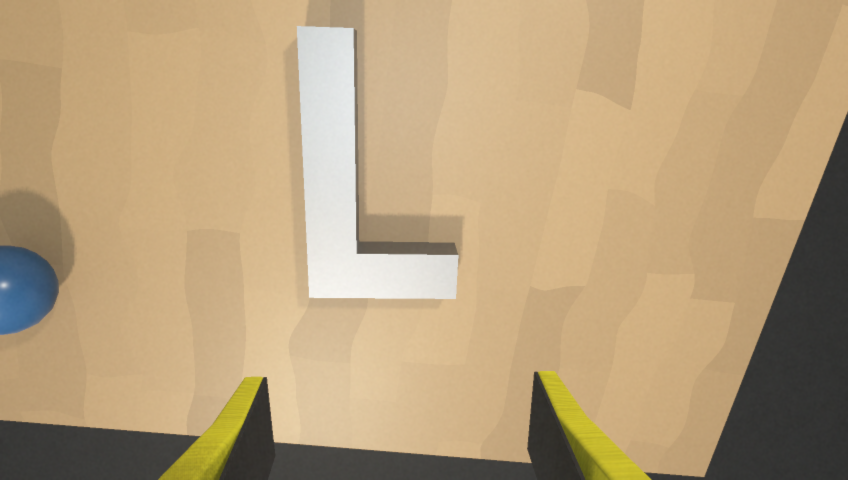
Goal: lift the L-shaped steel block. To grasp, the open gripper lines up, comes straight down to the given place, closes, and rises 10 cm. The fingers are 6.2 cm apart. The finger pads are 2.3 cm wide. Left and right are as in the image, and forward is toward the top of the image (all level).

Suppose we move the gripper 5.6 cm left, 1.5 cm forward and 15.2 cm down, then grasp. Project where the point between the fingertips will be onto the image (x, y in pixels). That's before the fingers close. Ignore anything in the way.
(289, 198)

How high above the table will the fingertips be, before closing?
0.6 cm

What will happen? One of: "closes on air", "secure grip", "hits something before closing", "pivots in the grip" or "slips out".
hits something before closing

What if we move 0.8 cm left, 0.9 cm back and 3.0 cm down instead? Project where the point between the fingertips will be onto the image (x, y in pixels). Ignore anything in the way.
(375, 376)

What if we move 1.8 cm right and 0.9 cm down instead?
(472, 388)

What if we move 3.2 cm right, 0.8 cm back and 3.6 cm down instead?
(503, 356)
